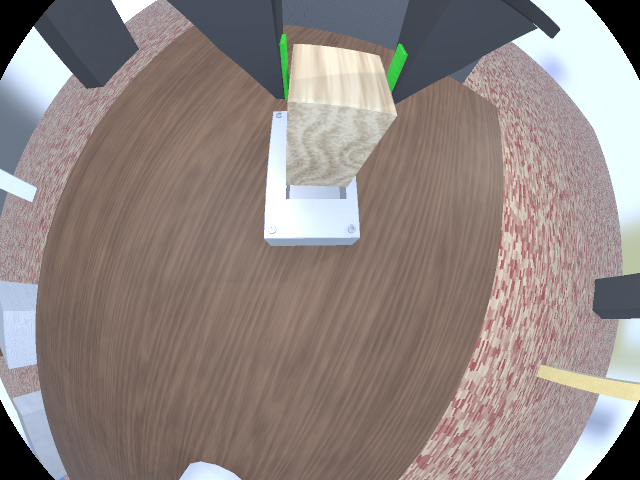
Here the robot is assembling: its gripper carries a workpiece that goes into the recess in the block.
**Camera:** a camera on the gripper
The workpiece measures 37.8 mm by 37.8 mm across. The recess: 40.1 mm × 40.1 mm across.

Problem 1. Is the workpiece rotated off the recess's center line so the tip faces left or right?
left
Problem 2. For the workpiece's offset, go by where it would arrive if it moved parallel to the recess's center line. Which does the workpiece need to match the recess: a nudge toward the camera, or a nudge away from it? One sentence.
It needs a nudge toward the camera.
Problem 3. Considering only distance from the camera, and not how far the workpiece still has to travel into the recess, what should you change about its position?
Move it closer to the camera
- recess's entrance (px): (316, 171)
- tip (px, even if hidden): (316, 159)
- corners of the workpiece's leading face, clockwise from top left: (289, 136), (342, 139), (345, 186), (287, 184)
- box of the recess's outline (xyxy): [285, 148, 346, 199]
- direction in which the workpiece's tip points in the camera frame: [-0.15, 0.16, 0.98]
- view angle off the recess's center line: 28°
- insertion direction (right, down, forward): [-0.05, 0.18, 0.98]
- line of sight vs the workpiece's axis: 31°
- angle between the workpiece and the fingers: 6°
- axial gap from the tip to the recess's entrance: 12.6 mm
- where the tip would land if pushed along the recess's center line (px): (315, 169)
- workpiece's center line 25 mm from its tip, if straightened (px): (318, 136)
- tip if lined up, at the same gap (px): (316, 162)
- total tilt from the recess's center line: 6°
